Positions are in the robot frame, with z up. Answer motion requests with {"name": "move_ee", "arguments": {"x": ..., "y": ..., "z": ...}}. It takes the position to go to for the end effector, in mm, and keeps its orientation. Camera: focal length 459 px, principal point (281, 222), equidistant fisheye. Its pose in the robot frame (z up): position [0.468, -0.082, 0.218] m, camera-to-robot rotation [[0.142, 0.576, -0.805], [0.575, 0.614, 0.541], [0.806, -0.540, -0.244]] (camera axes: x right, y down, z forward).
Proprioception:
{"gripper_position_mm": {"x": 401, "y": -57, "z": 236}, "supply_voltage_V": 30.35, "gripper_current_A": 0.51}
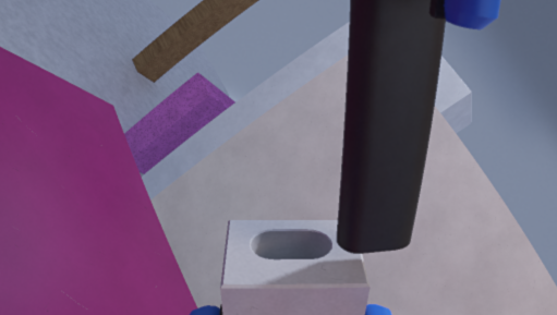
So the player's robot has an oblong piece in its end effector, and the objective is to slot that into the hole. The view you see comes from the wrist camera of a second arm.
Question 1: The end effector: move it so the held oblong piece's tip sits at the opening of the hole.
{"name": "move_ee", "arguments": {"x": 393, "y": -62, "z": 221}}

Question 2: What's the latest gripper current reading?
0.51 A
